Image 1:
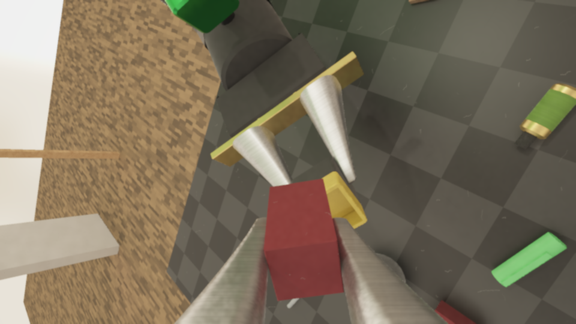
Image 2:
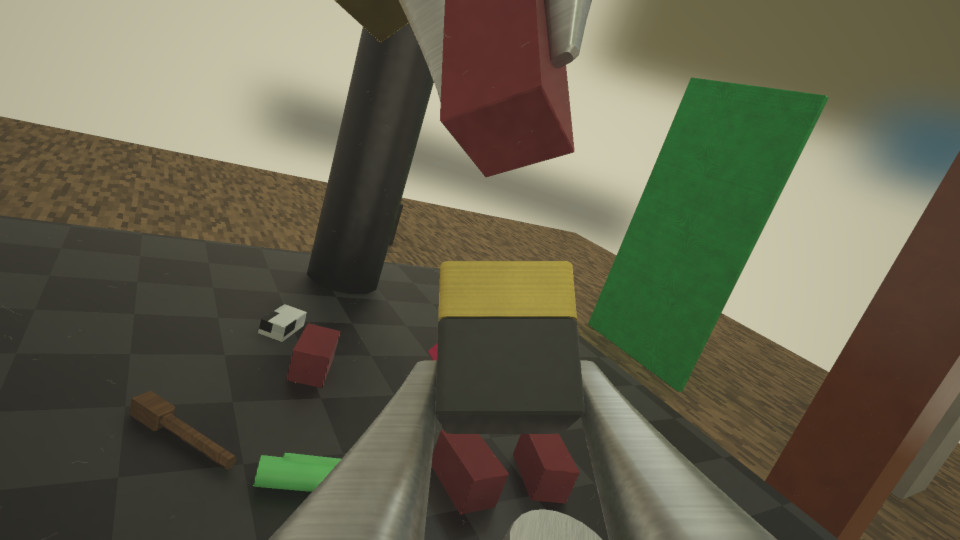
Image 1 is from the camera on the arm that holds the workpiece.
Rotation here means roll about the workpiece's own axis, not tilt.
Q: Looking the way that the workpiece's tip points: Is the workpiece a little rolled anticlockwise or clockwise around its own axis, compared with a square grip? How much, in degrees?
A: Anticlockwise, 10°
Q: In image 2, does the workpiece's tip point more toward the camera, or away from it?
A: Toward
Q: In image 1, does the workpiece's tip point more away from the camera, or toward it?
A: Away
